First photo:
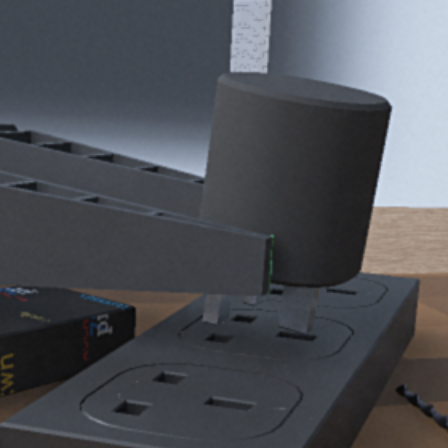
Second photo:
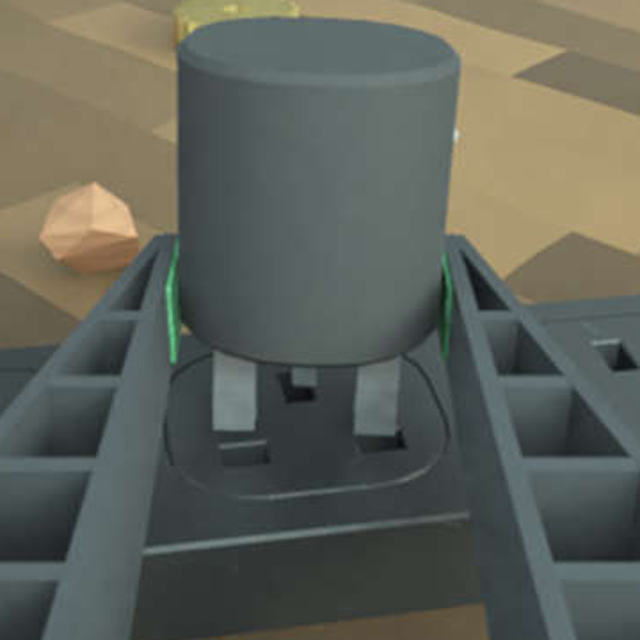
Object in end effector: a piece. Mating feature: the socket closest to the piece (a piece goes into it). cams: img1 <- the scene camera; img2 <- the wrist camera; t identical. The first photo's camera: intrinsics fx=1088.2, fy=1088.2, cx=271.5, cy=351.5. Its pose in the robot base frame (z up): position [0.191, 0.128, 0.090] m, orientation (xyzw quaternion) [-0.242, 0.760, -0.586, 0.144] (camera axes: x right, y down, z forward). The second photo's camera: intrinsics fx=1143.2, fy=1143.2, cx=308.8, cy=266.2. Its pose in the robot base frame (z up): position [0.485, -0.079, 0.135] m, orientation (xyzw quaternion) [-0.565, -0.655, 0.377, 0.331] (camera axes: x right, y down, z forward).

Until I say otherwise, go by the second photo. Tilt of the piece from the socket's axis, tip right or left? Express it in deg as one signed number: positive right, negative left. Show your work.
Tip at [303, 398]
50 mm back along its center line: [316, 104]
If it were straight, that would be at [305, 116]
The difference has a component of 11.2 px right
At about 6.84 px/mm, that's 11.2 / 6.84 = 1.6 mm
Its rear end leans asin(1.6 / 50) = 2° that way, so its tip points left
So: -2

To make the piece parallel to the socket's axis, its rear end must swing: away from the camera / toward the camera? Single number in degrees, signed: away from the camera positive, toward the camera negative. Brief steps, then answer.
If it were straight, the piece would be seen about 54° from end-on
It's seen about 60° from end-on
Its rear end leans 60 - 54 = 6° away from the camera, so its tip points toward the camera
So: -6

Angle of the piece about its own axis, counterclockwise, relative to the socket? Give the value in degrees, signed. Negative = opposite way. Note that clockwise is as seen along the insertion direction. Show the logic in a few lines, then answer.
Across its tip, its midline runs from [218, 395] to [389, 401]
Matched to the socket, that would run from [218, 402] to [387, 393]
So it's rolled about 10° clockwise
So: -10
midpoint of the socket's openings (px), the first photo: [268, 332]
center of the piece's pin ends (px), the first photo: [267, 321]
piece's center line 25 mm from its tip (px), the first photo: [283, 226]
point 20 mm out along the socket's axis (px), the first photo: [273, 255]
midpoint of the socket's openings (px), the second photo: [303, 411]
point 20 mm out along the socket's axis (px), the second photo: [303, 309]
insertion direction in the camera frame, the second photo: [-0.01, 0.87, 0.50]
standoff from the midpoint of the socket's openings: 2.9 mm
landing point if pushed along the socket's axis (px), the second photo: [303, 412]
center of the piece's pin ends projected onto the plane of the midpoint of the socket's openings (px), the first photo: [267, 332]
